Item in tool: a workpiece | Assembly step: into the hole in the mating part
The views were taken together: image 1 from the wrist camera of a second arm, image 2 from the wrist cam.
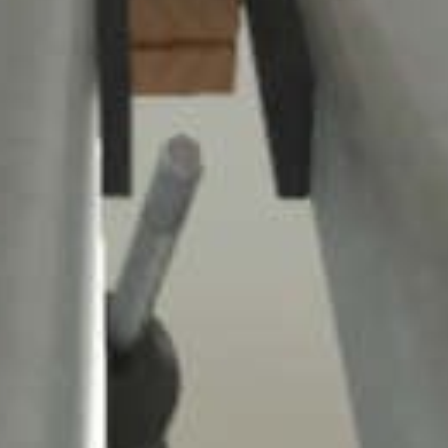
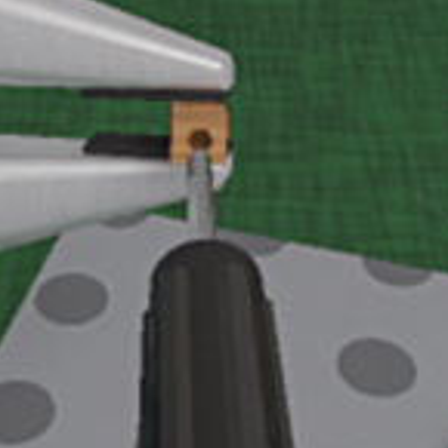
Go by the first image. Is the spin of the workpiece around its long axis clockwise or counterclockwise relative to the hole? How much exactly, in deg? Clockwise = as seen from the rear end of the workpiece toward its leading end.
Counterclockwise, 1°

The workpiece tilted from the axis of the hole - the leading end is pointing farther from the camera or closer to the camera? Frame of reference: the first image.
Farther

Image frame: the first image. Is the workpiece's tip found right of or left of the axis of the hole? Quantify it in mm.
Right, 1.4 mm

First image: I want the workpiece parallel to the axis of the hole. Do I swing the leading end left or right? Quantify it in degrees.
Left, 10°

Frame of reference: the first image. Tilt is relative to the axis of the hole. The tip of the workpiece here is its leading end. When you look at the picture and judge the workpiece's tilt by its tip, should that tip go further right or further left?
The tip should go further left.

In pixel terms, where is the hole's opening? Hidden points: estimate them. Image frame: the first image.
(174, 43)

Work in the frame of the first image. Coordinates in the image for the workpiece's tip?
(184, 153)

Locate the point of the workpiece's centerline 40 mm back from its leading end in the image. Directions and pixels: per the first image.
(112, 361)

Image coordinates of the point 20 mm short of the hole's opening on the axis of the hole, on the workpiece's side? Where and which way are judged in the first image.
(169, 170)

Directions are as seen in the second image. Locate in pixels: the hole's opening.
(199, 141)

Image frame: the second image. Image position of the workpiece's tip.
(198, 158)

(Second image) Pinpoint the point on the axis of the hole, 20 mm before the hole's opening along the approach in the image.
(203, 172)

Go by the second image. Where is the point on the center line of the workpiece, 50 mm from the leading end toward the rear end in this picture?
(208, 320)

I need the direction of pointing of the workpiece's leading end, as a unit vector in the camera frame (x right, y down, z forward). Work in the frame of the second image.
[0.03, -0.49, 0.87]

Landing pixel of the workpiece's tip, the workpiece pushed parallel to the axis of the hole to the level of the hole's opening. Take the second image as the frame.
(195, 135)

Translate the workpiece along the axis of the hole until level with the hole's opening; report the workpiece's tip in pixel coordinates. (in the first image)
(190, 49)

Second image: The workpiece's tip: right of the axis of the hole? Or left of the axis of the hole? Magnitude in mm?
Left, 0.5 mm

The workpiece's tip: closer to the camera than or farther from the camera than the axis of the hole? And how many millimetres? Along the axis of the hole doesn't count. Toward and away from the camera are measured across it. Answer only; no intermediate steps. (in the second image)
Closer, 1.4 mm
